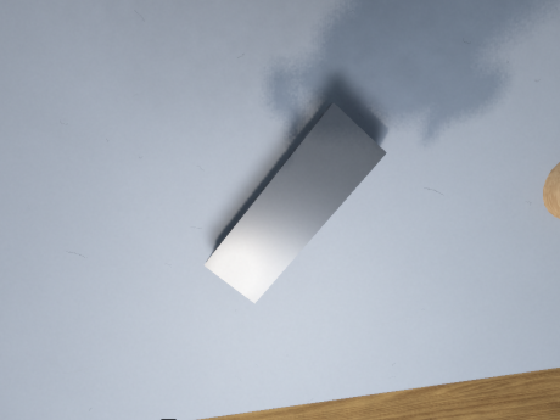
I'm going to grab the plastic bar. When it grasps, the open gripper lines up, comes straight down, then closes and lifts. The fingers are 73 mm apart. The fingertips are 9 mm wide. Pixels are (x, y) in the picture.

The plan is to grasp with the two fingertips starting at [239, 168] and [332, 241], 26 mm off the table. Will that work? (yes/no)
yes
